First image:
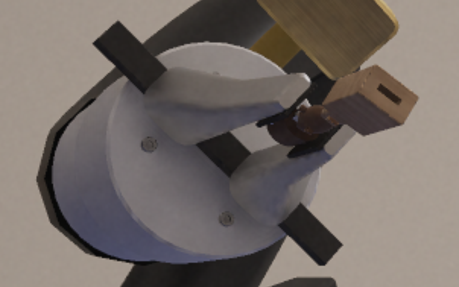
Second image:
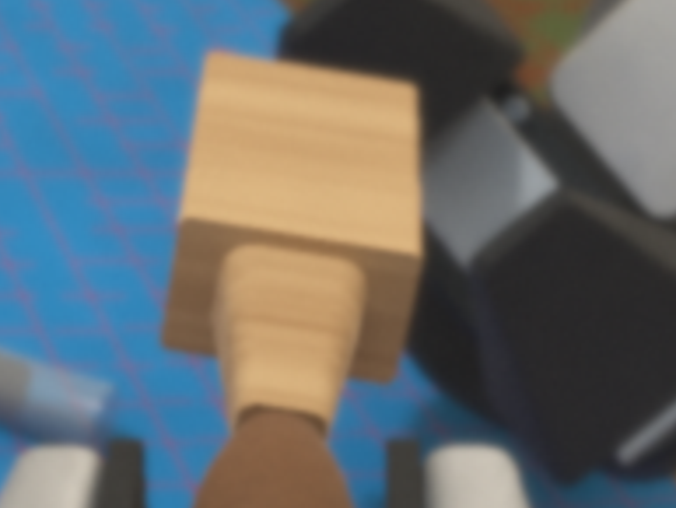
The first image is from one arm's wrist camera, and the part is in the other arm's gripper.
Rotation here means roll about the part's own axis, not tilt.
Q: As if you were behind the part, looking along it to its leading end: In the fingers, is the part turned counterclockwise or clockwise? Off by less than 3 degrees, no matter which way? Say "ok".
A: Clockwise

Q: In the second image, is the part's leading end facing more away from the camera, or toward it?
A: Away
